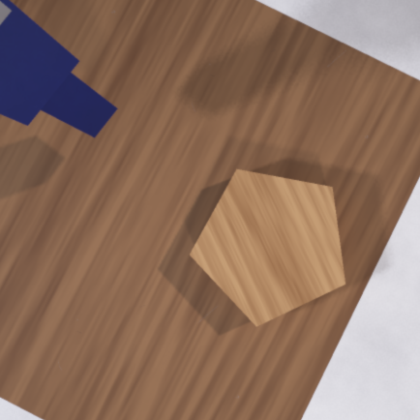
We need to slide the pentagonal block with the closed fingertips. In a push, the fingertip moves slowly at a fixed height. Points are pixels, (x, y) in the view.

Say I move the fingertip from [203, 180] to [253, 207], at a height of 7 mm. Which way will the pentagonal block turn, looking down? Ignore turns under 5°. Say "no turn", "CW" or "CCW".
CW
